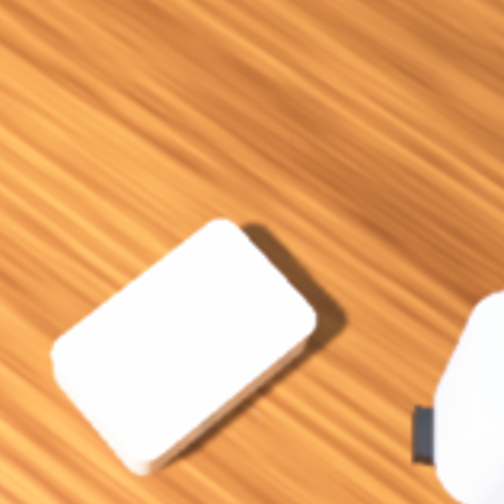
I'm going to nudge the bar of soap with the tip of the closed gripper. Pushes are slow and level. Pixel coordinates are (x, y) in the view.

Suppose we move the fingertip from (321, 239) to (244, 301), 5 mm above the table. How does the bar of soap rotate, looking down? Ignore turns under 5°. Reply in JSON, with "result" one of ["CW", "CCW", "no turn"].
{"result": "no turn"}
